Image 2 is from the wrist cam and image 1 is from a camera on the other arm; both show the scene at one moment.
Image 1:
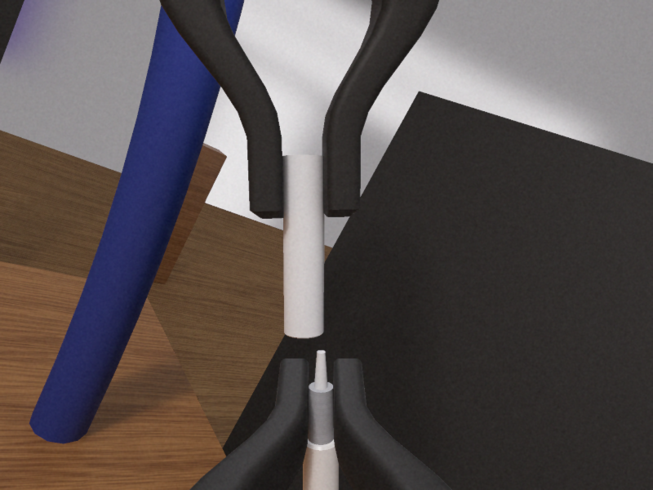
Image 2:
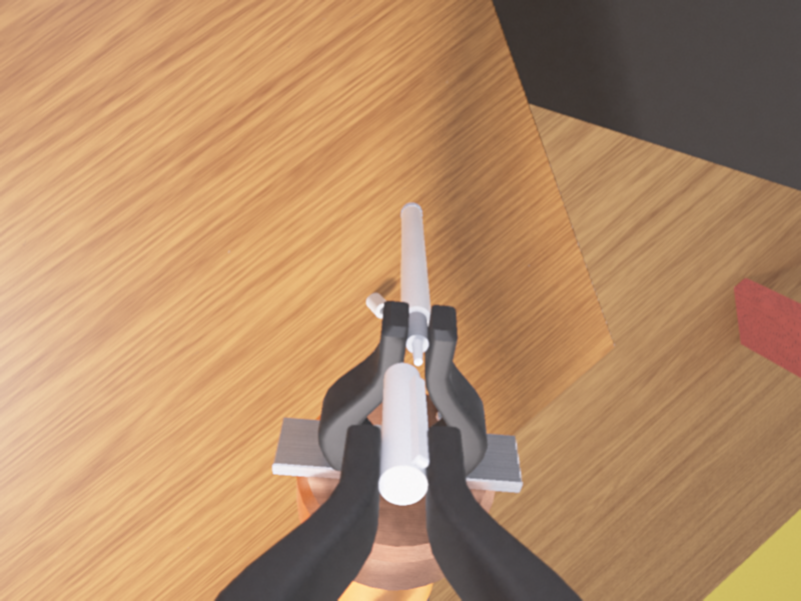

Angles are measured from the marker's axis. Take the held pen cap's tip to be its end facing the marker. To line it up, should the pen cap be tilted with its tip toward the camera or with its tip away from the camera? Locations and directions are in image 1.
Tilt it 4° with its tip away from the camera.
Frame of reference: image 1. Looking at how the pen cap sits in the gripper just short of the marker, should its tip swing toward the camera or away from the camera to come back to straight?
Its tip should swing 4° away from the camera.
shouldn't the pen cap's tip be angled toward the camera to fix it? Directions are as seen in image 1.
no
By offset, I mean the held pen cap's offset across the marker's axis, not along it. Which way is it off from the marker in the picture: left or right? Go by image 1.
Left
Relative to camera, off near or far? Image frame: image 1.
Near
